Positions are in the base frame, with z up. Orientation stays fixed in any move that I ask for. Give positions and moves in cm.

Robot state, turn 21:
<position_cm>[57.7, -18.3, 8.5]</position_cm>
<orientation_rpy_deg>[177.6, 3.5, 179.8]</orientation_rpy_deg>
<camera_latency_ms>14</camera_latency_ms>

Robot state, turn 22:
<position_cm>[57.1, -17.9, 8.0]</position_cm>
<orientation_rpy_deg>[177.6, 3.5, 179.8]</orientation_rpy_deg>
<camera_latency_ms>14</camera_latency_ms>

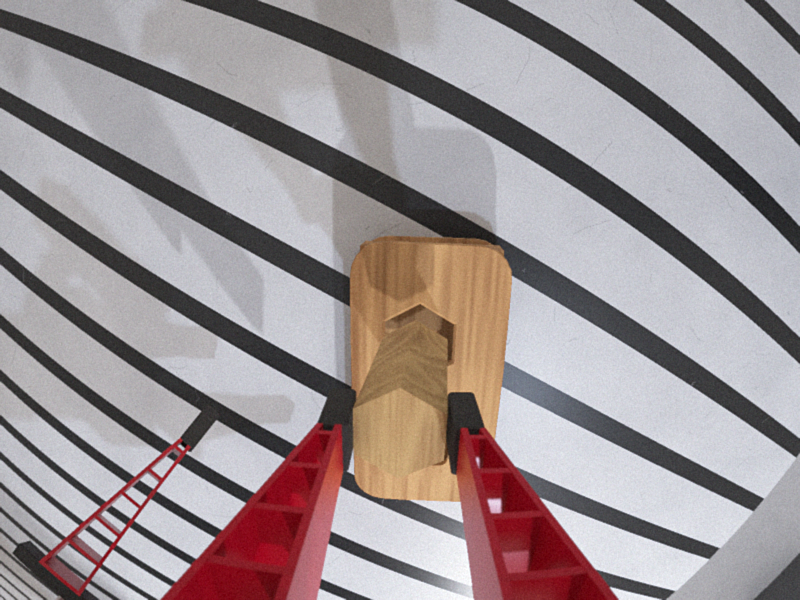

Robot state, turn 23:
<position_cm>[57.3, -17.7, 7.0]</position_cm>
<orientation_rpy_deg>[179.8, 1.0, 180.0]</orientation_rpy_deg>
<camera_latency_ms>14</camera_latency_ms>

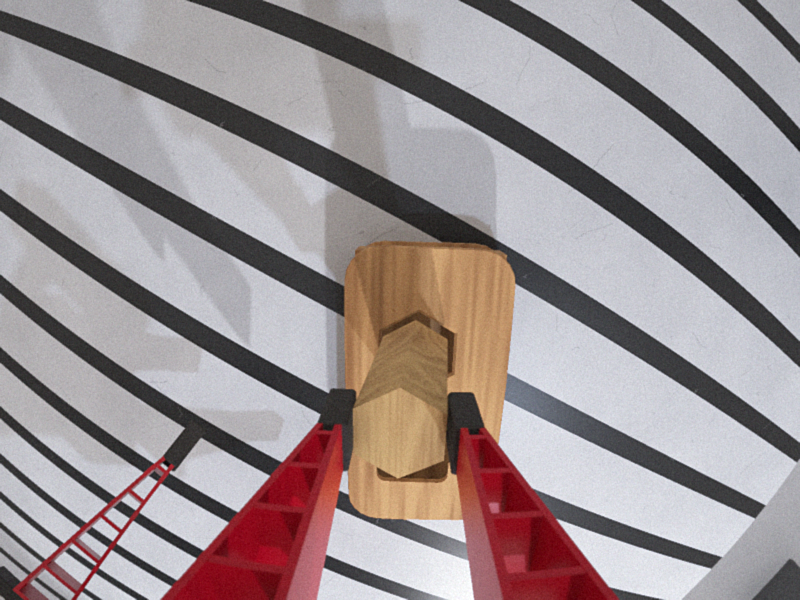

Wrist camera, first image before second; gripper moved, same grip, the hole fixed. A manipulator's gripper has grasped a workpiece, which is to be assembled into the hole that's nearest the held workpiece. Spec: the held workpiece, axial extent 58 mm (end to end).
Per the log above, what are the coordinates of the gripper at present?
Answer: [57.3, -17.7, 7.0]
